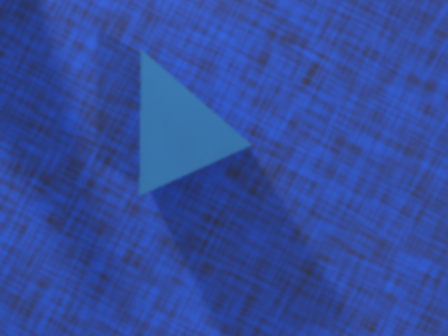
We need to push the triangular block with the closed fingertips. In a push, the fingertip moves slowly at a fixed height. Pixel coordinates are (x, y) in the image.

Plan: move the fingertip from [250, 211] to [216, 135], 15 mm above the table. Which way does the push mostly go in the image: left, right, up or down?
up

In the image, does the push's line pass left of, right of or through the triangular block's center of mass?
Right of it

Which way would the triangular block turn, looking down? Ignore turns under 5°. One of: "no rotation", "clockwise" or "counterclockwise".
counterclockwise
